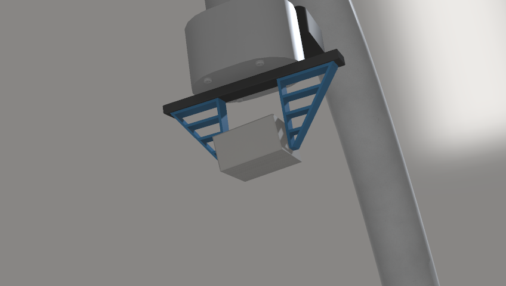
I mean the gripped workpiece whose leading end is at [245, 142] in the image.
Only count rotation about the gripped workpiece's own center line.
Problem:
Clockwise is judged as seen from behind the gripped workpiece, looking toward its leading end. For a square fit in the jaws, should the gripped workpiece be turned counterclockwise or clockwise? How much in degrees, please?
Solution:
Counterclockwise, 6°
